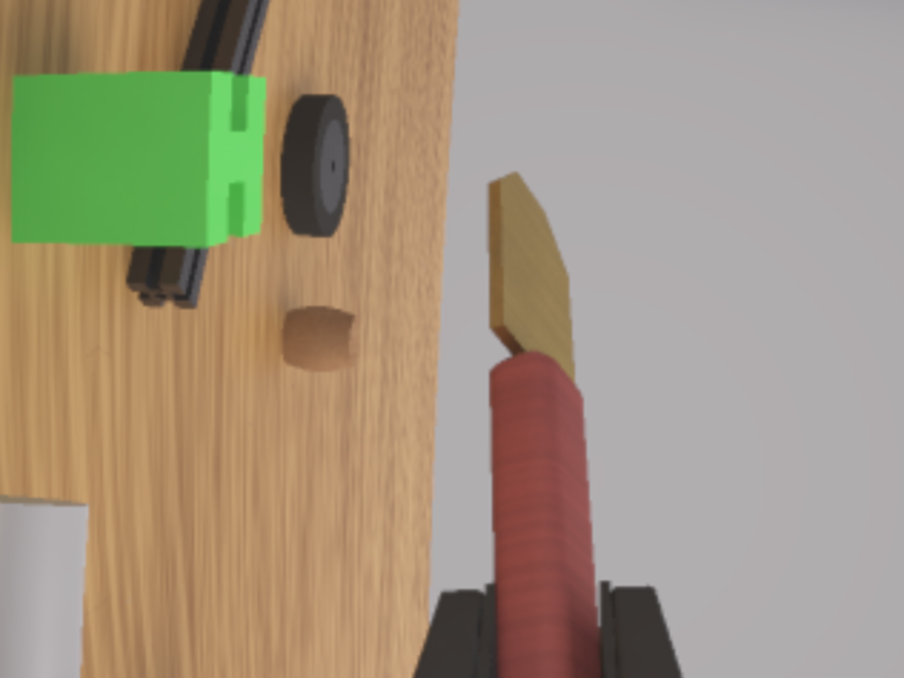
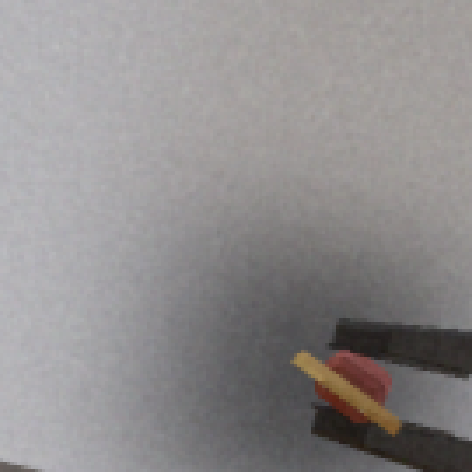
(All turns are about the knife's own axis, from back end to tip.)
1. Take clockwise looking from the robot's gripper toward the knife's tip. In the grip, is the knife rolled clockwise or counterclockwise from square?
Counterclockwise
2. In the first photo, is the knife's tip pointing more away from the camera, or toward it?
Away
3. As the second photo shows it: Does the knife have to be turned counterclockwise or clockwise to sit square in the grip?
Counterclockwise
